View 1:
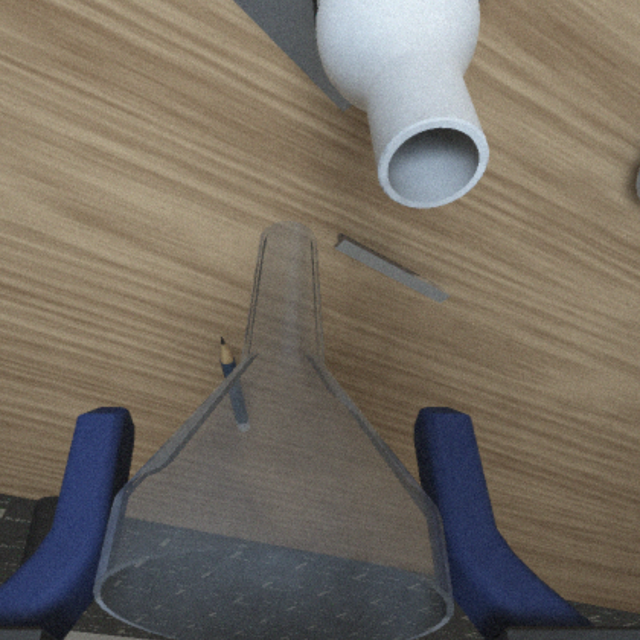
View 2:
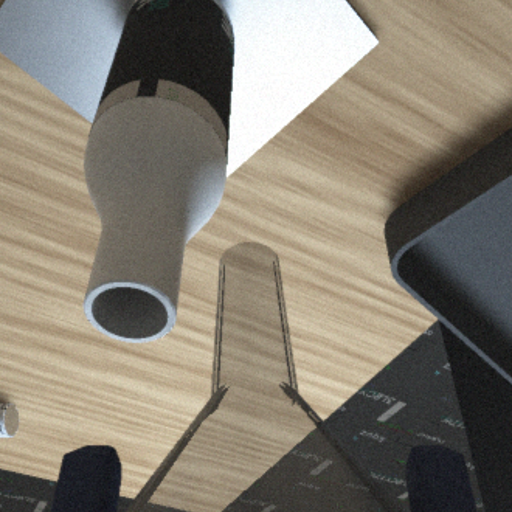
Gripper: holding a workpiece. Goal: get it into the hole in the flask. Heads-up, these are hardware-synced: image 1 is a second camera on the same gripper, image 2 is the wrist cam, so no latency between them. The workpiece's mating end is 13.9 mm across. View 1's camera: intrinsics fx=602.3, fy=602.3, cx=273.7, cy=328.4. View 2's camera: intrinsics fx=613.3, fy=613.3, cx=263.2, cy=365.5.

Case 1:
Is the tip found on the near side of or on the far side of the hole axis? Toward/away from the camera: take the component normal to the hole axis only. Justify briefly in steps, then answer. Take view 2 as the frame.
View 2: tip at (249, 264), hole at (129, 314)
View 1: tip at (288, 243), hole at (432, 167)
Let g be the gap along the axis, d the offset away from view 2's camera, and s the offset to the right in view 2
s ≈ 21.9 mm
In view 2 it looks -13.2 mm out along the axis: 0.74 g + 0.67 d - 0.08 s = -13.2
In view 1 it looks 5.1 mm out along the axis: 0.62 g - 0.65 d - 0.43 s = 5.1
Solving: g = 2.5 mm, d = -19.9 mm
Final answer: near side
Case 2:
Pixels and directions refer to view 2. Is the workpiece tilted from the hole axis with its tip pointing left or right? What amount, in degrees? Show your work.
Tip at (249, 264)
30 mm back along its center line: (254, 399)
If it were straight, that would be at (246, 396)
The difference has a component of 9.0 px right
At about 6.39 px/mm, that's 9.0 / 6.39 = 1.4 mm
Its back end leans asin(1.4 / 30) = 3° that way, so its tip points left
Final answer: left, 3°
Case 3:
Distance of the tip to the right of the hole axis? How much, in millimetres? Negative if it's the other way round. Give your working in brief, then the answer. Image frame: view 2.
Tip at (249, 264), hole at (129, 314)
Gap along the axis ≈ 2.4 mm
Pushed straight in, it lands at (249, 256)
Its miss has a component of 112.1 px right
Scale that way ≈ 5.11 px/mm
Offset = 112.1 / 5.11 = 21.9 mm
Final answer: 21.9
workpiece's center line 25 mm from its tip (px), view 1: (283, 344)
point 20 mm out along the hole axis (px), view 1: (454, 246)
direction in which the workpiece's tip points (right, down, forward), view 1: [0.04, -0.77, 0.64]
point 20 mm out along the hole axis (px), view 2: (115, 392)
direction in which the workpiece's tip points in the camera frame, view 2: [-0.04, -0.80, 0.60]
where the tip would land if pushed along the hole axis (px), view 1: (287, 234)
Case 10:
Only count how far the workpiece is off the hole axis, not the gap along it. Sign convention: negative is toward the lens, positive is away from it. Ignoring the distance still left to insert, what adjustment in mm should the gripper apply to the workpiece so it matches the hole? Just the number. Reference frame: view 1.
-10.3
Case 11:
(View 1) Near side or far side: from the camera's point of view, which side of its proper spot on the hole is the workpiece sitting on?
Far side
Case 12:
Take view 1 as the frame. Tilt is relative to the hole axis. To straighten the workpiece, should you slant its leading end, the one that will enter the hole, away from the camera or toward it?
toward
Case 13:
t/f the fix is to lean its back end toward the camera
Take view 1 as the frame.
false
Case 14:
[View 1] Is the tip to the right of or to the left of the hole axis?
left
